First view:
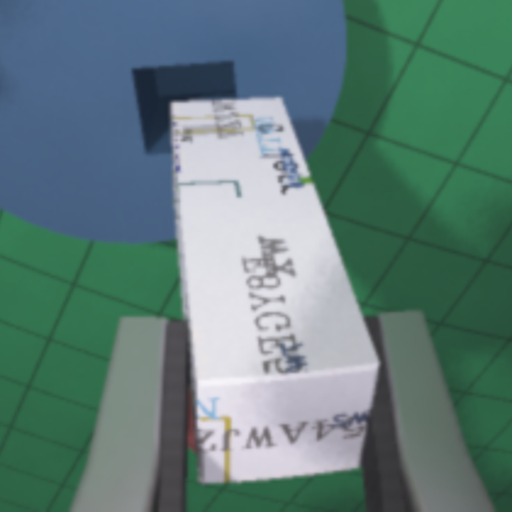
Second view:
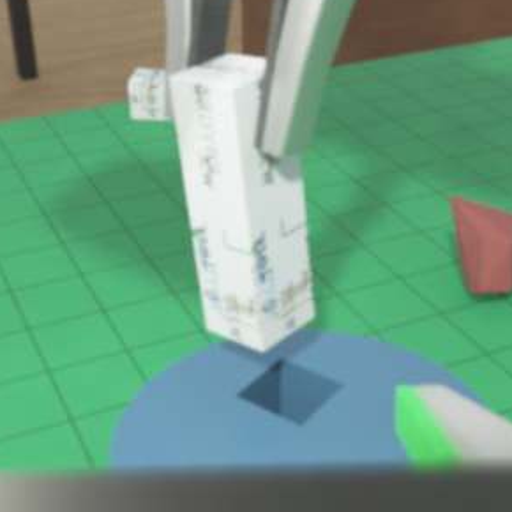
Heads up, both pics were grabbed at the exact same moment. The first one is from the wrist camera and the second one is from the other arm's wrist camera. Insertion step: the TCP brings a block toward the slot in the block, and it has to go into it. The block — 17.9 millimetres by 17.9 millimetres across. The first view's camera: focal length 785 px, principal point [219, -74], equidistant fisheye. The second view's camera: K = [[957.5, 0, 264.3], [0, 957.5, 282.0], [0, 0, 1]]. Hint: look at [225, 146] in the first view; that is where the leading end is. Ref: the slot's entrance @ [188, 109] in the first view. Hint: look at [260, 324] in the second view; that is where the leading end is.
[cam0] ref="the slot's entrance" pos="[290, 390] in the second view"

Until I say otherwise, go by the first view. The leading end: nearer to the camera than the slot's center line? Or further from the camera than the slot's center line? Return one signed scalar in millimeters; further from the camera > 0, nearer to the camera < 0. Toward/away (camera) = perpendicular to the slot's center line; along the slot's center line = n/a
-3
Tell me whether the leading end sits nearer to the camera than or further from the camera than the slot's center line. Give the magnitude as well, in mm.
3 mm nearer
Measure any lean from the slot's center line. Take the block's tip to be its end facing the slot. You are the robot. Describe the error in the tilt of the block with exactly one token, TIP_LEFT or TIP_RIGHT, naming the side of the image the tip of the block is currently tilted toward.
TIP_LEFT
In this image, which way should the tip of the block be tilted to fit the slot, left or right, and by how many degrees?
Right, 7 degrees
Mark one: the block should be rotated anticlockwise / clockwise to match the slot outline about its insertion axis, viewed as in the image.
anticlockwise
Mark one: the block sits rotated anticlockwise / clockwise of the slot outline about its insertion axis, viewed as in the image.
clockwise
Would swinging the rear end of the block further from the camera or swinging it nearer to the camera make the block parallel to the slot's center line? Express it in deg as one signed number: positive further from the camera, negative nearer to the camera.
2
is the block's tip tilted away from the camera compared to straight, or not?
yes
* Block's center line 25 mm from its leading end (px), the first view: [244, 234]
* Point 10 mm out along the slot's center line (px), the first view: [184, 136]
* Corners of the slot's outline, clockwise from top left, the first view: [131, 68], [233, 60], [242, 148], [145, 154]
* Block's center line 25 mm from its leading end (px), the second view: [249, 228]
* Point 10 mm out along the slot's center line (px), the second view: [291, 356]
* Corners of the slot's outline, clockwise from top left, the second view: [235, 395], [280, 357], [344, 384], [301, 426]
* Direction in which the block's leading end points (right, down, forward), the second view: [0.10, 0.88, 0.47]
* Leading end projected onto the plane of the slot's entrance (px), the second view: [261, 382]
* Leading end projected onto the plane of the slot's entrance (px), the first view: [227, 99]
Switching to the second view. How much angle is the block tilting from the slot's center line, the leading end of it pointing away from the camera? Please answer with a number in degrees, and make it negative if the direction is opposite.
-4
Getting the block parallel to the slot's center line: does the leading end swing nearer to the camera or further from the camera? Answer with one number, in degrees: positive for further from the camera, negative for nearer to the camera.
4
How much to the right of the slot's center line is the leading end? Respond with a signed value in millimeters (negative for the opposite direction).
-7
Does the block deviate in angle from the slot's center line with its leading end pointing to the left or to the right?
Right
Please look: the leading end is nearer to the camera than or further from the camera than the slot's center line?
Further
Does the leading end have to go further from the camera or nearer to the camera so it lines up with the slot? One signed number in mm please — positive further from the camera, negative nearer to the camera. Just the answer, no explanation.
-3
